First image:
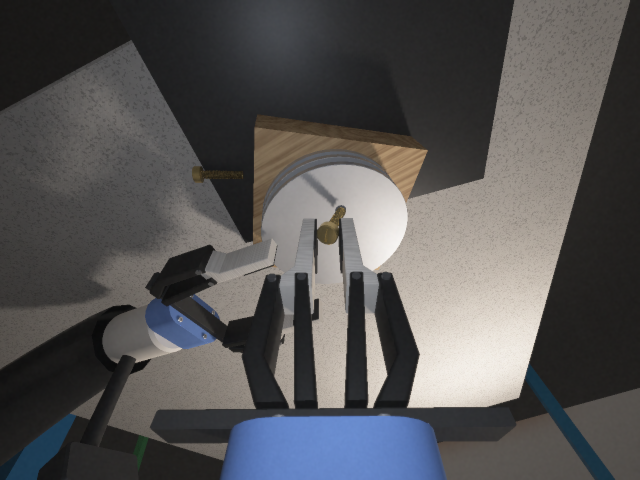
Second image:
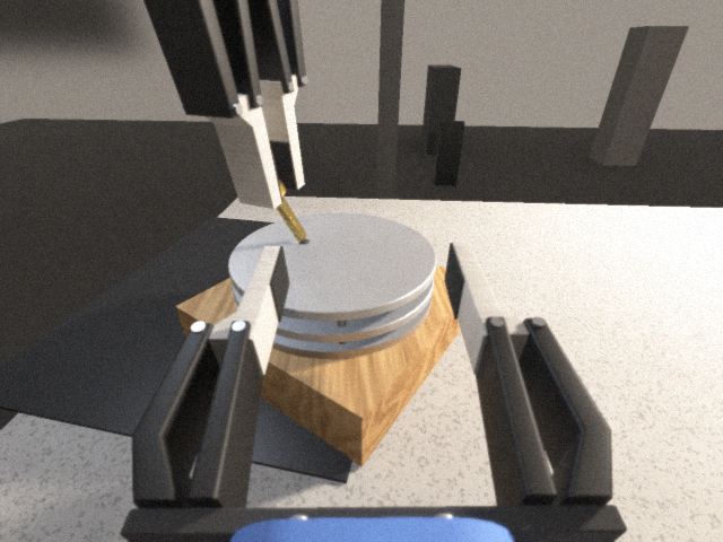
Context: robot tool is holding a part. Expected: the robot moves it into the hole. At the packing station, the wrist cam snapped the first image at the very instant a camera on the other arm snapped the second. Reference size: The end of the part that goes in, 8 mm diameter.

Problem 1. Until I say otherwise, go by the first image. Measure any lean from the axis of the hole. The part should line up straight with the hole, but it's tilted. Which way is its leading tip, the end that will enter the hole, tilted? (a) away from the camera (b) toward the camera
a
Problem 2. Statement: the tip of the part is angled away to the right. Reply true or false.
true
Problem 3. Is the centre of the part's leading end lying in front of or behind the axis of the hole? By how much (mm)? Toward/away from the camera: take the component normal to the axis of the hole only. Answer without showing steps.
0.9 mm in front
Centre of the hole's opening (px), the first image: (340, 210)
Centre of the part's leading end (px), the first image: (341, 211)
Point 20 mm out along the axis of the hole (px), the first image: (345, 224)
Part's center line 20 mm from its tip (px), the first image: (335, 221)
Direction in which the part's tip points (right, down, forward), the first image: [0.28, -0.46, 0.84]
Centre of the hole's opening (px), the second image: (303, 241)
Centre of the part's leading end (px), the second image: (301, 236)
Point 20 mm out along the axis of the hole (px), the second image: (300, 213)
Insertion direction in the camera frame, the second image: [0.00, 0.86, 0.51]
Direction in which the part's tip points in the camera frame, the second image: [0.32, 0.62, 0.72]
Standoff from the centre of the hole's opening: 3.5 mm
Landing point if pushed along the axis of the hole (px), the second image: (302, 241)
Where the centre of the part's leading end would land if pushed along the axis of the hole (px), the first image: (340, 209)
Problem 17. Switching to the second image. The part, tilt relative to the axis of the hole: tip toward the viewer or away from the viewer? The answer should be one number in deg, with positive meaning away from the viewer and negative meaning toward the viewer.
14.8
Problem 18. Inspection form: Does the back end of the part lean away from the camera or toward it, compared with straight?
The back end leans 14.8° toward the camera.
